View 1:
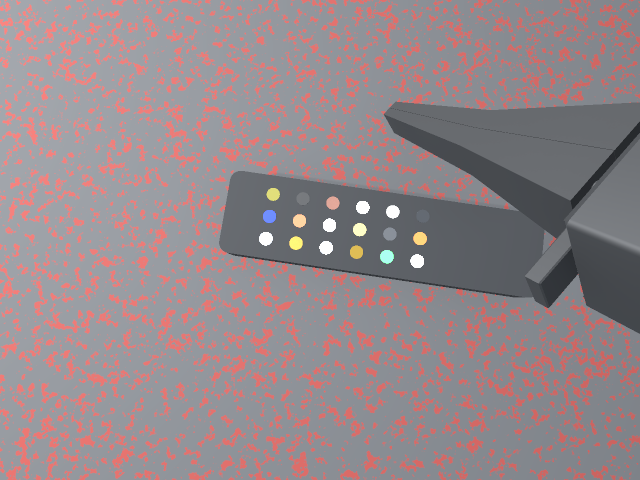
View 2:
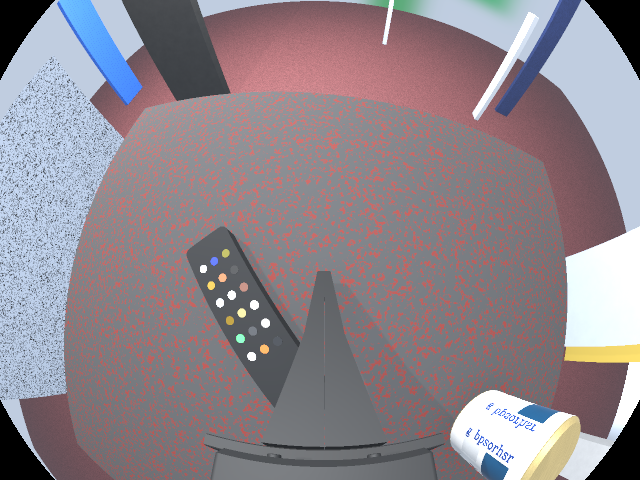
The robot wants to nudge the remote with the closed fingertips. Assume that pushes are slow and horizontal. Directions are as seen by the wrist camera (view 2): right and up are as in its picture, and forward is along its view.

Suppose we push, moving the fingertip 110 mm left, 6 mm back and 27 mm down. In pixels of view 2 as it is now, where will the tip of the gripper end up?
[195, 304]

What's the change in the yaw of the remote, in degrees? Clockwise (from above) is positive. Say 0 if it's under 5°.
-40

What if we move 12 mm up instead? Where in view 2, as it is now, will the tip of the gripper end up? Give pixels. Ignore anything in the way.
[324, 262]

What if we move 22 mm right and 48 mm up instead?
[352, 215]
